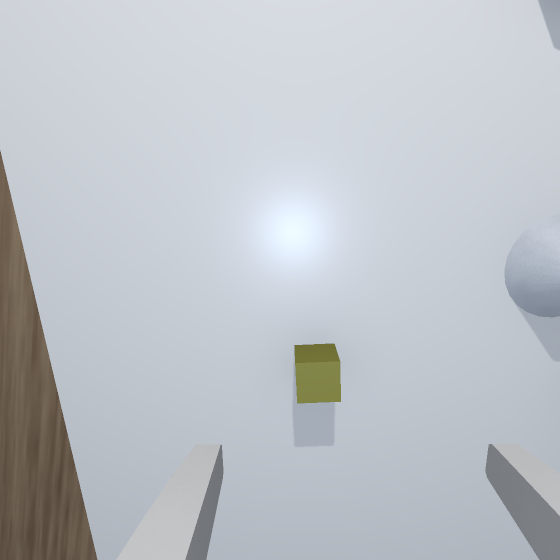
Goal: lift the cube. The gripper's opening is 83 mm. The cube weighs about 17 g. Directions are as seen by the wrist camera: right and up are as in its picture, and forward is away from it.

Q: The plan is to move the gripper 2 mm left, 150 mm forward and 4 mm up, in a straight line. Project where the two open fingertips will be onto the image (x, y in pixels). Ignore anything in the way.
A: [252, 352] and [366, 351]

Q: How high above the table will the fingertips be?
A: -22 mm

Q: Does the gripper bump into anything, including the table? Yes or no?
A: Yes

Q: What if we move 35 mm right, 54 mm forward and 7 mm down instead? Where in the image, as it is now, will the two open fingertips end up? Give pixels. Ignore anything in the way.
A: [316, 416] and [496, 415]

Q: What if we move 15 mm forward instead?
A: [229, 437] and [462, 437]

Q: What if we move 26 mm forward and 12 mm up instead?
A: [233, 395] and [448, 394]
